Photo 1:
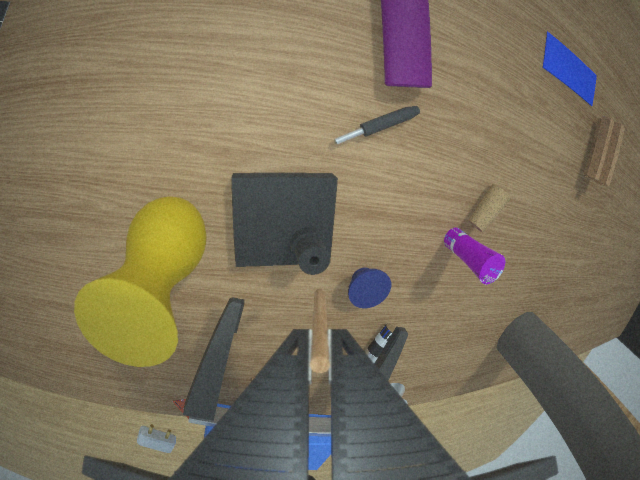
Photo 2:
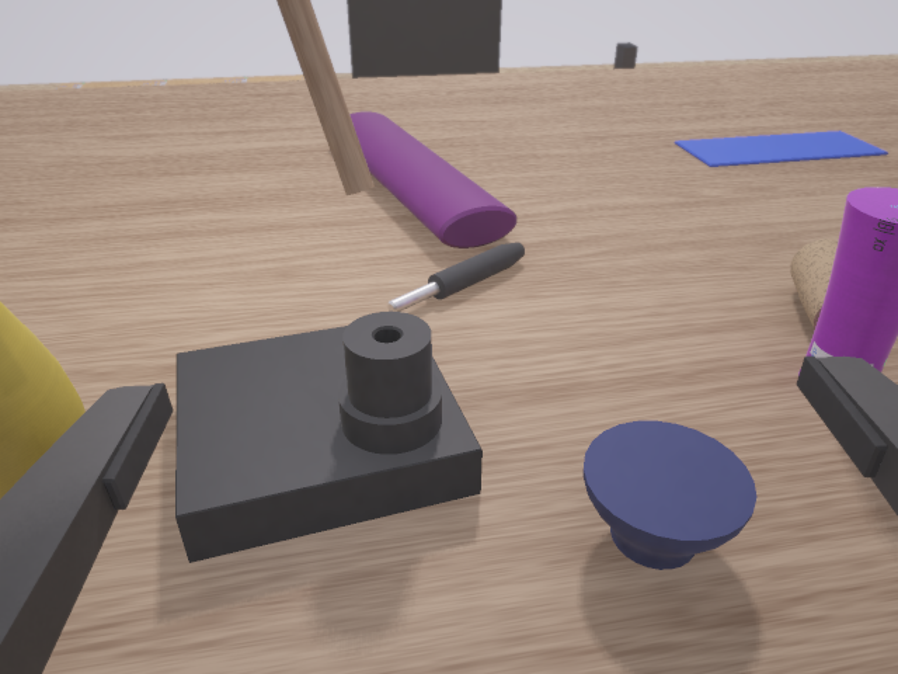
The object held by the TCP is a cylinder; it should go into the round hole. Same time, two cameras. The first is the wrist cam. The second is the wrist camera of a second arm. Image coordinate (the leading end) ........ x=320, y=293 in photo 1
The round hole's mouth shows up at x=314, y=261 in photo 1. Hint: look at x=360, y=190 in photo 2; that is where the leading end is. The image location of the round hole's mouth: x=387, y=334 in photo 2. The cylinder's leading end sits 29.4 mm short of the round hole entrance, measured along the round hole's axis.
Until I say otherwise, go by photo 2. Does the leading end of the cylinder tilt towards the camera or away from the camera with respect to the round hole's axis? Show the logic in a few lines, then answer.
If it were straight, the cylinder would be seen about 69° from end-on
It's seen about 85° from end-on
Its back end leans 85 - 69 = 16° away from the camera, so its leading end points towards the camera
Answer: towards
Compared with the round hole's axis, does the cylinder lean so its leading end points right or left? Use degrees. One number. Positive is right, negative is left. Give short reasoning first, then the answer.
Leading end at x=360, y=190
20 mm back along its center line: x=317, y=67
If it were straight, that would be at x=351, y=64
The difference has a component of 36.1 px left
At about 6.53 px/mm, that's 36.1 / 6.53 = 5.5 mm
Its back end leans asin(5.5 / 20) = 16° that way, so its leading end points right
Answer: +16
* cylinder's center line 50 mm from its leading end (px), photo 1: x=320, y=343
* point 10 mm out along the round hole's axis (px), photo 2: x=385, y=288
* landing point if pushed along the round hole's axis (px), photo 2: x=370, y=337
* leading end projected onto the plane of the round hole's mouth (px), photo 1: x=308, y=261
